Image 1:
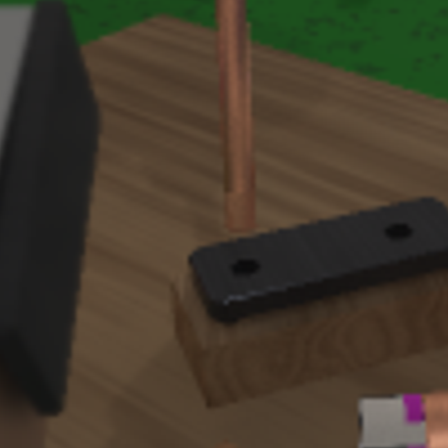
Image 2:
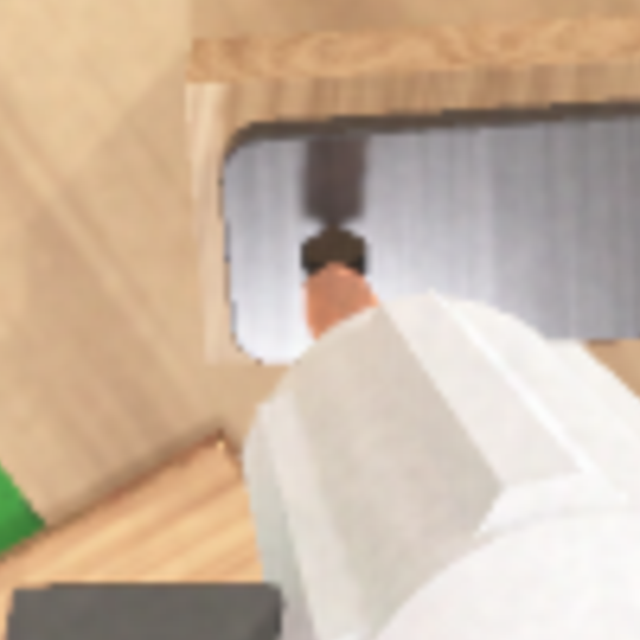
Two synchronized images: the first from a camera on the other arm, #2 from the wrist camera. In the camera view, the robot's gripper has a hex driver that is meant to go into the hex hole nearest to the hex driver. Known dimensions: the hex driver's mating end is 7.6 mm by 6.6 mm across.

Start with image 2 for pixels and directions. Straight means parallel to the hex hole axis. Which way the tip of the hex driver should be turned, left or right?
It should be turned to the right.
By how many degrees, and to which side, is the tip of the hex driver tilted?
4° to the left
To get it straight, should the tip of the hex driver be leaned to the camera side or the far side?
Lean it 15° to the camera side.
